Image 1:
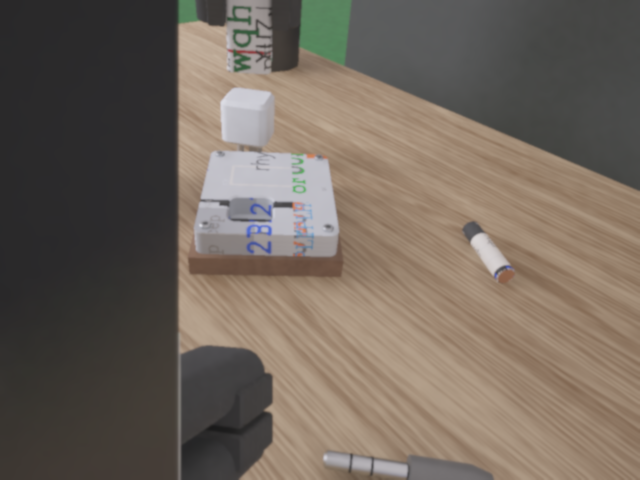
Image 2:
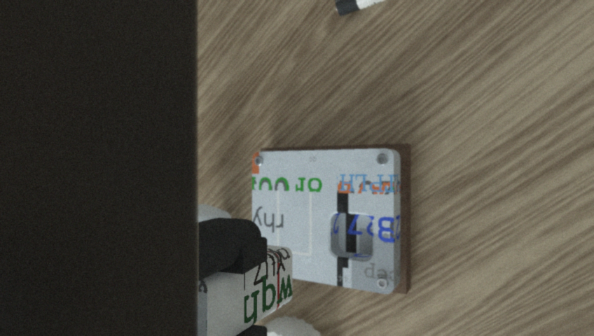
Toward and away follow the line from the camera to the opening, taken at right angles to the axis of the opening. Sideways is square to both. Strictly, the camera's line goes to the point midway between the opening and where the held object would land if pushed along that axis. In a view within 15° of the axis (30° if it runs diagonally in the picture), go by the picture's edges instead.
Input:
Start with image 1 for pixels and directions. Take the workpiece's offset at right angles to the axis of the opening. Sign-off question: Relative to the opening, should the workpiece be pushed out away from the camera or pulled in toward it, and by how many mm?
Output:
In toward the camera, 1.7 mm
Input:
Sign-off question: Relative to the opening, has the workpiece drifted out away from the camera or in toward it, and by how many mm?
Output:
Out away from the camera, 1.7 mm
